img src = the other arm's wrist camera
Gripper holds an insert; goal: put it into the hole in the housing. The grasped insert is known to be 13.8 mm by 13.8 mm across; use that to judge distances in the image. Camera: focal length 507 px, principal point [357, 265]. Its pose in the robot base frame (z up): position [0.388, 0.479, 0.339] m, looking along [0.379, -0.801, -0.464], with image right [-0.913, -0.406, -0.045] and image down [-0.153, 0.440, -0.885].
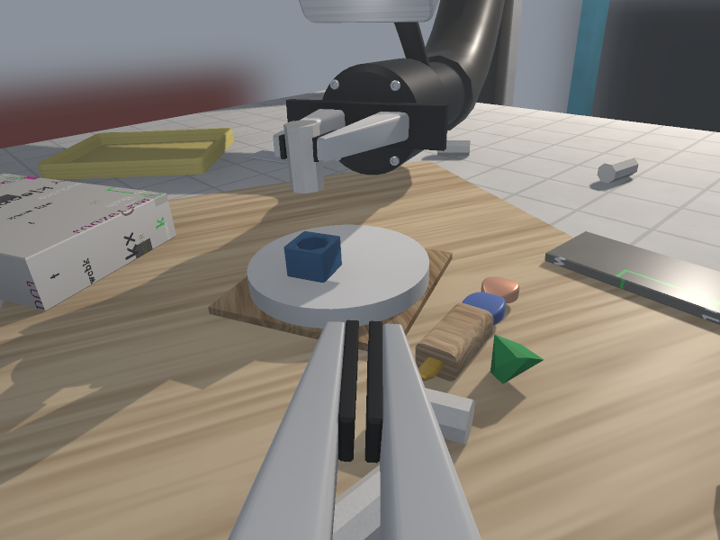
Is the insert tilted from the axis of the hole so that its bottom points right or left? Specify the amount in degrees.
0°
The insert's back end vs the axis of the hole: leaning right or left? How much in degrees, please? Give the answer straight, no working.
0°
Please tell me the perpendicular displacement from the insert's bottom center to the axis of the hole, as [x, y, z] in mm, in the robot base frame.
[0.0, 0.1, 0.0]
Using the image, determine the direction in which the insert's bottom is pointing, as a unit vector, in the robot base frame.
[0.00, 0.00, -1.00]
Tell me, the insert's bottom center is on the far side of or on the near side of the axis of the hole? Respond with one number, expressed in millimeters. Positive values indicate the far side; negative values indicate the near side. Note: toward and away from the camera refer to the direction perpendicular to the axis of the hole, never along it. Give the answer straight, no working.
0.1
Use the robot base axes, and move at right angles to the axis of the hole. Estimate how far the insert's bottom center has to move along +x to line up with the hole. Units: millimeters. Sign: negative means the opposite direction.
0.0
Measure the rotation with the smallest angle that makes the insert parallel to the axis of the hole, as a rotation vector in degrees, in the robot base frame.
[0, 0, 0]
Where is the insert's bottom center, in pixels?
[307, 187]
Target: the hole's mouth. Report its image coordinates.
[312, 242]
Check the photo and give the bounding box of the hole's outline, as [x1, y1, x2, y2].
[296, 235, 328, 248]
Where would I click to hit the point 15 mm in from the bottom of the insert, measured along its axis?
[304, 154]
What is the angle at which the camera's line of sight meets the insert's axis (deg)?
71°
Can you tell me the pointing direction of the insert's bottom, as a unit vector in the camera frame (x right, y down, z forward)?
[0.05, 0.89, 0.46]
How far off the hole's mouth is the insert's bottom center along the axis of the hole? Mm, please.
26.3 mm
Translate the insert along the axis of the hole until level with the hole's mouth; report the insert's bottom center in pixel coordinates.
[312, 242]
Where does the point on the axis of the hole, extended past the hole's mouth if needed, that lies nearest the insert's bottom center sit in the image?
[307, 187]
